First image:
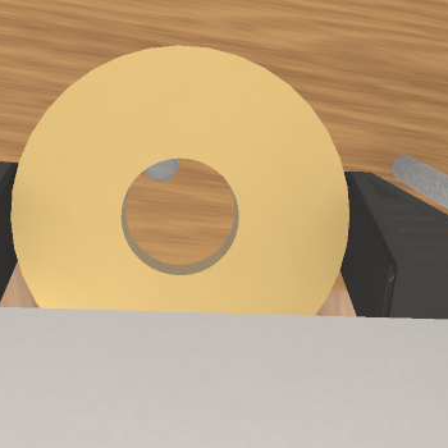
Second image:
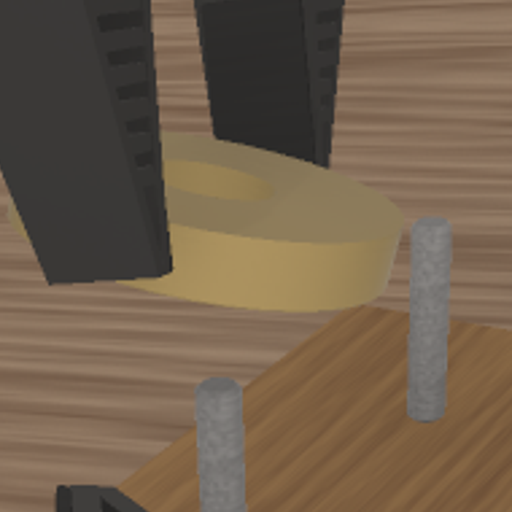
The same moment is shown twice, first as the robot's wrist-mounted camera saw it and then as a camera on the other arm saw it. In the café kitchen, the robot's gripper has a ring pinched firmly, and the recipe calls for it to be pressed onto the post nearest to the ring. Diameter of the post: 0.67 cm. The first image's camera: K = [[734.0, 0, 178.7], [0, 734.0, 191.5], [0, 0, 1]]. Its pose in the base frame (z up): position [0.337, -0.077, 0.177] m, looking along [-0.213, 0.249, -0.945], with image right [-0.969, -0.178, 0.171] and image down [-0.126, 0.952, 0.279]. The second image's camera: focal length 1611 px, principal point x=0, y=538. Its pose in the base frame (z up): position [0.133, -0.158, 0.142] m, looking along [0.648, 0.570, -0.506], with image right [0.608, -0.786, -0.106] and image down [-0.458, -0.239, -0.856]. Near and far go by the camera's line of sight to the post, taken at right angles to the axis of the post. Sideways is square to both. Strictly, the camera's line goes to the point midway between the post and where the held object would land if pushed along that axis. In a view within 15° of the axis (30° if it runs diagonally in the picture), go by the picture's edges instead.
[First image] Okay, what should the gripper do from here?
Swing the ring's back end 3° right and 15° farther from the camera, pivoting on its leading end. Then slide it straight on.
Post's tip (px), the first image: x=161, y=166
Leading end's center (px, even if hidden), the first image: x=180, y=210
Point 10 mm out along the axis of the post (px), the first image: x=170, y=179
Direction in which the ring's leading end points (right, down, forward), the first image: [0.00, -0.09, 1.00]
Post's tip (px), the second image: x=218, y=384
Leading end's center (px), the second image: x=195, y=244
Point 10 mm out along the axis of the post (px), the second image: x=215, y=319
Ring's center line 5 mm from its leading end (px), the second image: x=203, y=208
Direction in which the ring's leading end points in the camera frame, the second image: [-0.15, 0.88, 0.45]
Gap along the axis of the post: 20.9 mm
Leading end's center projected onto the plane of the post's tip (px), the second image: x=202, y=382
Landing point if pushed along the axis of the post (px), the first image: x=161, y=178
